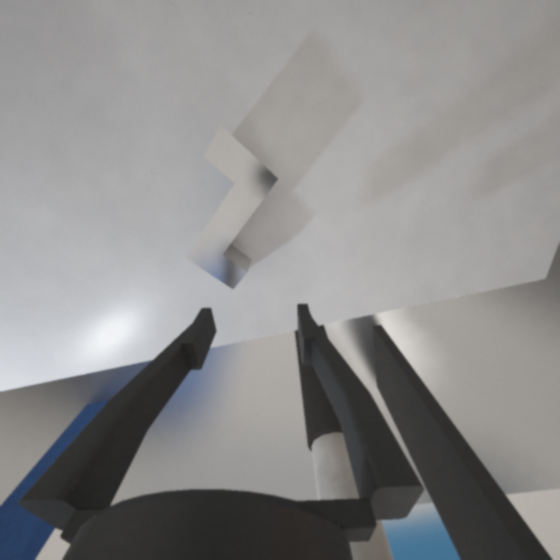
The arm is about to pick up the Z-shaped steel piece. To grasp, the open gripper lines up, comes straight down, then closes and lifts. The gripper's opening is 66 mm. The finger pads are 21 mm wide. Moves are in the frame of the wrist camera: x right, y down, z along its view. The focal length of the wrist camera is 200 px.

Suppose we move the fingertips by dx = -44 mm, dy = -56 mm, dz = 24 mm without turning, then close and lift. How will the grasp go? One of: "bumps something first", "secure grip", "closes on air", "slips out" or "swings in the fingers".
secure grip

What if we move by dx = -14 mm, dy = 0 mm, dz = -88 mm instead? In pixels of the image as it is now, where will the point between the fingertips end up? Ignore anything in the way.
[187, 365]

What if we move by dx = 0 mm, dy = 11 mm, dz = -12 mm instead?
[253, 336]

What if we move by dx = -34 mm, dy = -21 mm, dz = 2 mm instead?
[214, 291]

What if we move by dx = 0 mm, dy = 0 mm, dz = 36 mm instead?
[260, 311]

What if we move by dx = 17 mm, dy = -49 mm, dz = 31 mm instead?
[277, 260]

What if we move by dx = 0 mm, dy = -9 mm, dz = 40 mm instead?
[260, 301]

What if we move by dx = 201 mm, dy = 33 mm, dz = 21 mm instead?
[481, 349]
